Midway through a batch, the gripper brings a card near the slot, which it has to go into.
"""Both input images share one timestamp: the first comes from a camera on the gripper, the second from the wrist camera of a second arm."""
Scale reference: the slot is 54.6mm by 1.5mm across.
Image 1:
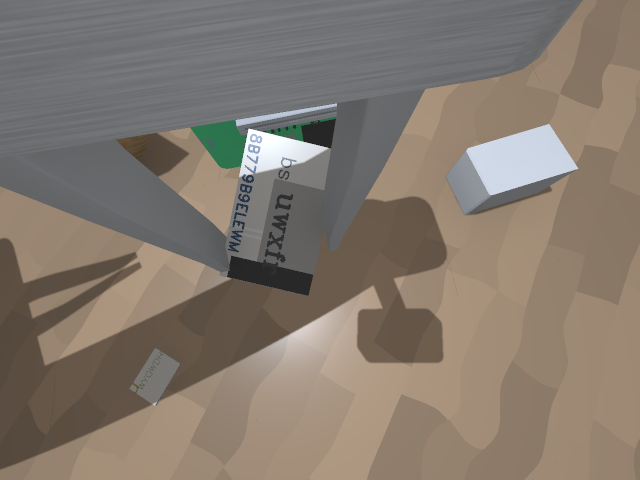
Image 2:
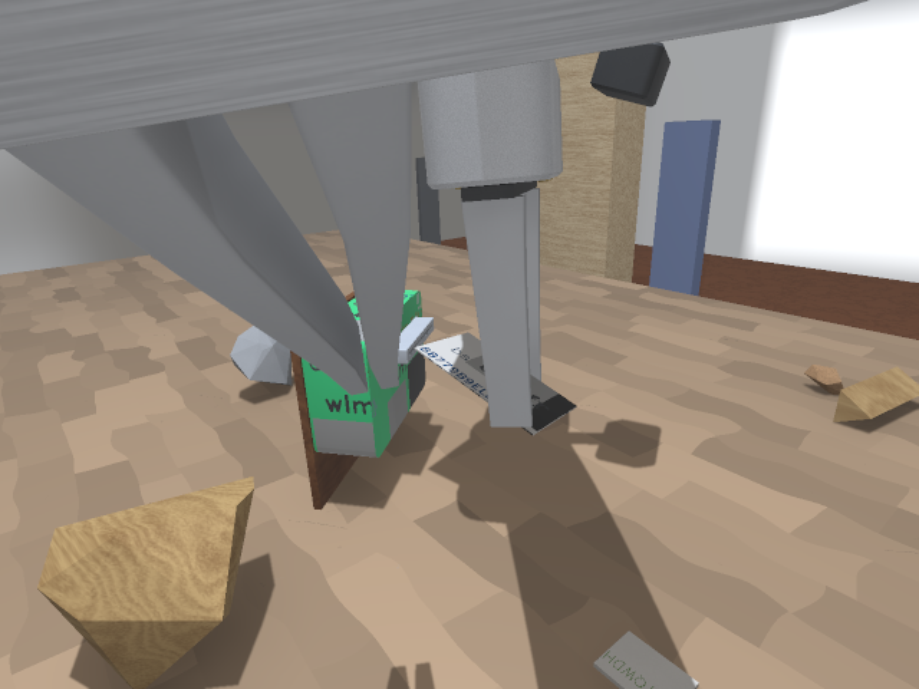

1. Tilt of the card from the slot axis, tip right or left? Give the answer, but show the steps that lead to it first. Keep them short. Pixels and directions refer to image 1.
Tip at [296, 140]
50 mm back along its center line: [277, 226]
If it were straight, that would be at [313, 222]
The difference has a component of 38.8 px left
At about 1.84 px/mm, that's 38.8 / 1.84 = 21.1 mm
Its rear end leans asin(21.1 / 50) = 25° that way, so its tip points right
=> Right

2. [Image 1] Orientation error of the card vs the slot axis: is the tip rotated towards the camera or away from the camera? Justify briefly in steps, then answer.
If it were straight, the card would be seen about 53° from end-on
It's seen about 77° from end-on
Its rear end leans 77 - 53 = 24° away from the camera, so its tip points towards the camera
=> Towards

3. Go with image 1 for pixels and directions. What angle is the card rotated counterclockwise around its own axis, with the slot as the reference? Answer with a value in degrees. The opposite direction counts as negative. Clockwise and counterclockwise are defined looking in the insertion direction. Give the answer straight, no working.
-3

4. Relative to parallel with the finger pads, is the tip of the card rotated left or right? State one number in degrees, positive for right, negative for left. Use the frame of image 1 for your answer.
24
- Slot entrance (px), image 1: [291, 120]
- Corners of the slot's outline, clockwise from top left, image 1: [246, 128], [336, 110], [336, 112], [246, 130]
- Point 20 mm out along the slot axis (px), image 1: [298, 150]
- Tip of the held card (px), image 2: [442, 339]
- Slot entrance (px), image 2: [421, 339]
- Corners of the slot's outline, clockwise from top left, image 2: [432, 324], [432, 326], [409, 355], [409, 353]
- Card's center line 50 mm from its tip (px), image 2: [505, 384]
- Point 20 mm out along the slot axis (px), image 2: [453, 340]
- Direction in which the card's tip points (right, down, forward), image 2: [-0.74, -0.52, 0.43]
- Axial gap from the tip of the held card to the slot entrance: 13.5 mm
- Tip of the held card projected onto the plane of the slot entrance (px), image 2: [421, 338]
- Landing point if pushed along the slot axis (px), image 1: [291, 120]
